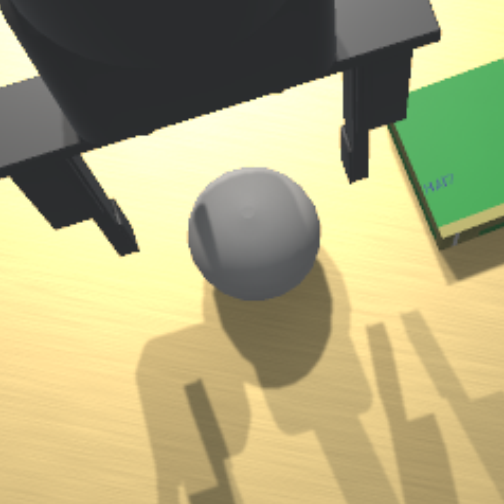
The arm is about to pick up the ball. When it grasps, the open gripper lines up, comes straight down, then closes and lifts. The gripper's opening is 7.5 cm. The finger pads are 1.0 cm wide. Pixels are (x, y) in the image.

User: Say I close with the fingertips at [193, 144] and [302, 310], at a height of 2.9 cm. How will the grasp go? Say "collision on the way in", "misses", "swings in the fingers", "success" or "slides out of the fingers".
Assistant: success
